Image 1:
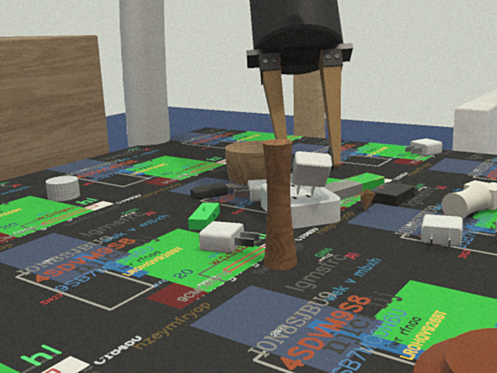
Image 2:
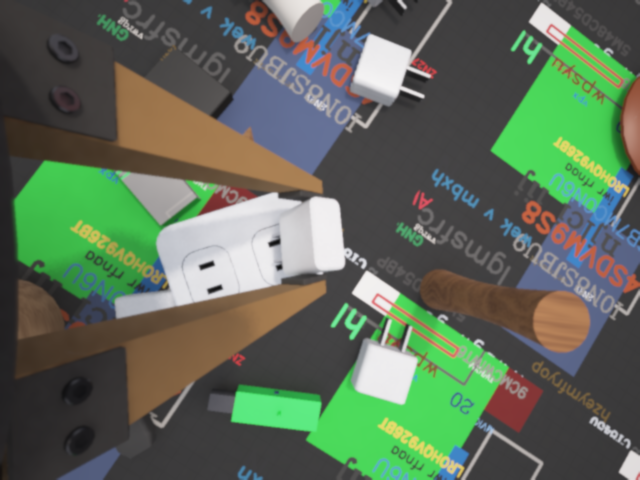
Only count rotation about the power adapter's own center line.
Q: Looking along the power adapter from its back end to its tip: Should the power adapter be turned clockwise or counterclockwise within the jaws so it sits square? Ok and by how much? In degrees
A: counterclockwise, 3 degrees
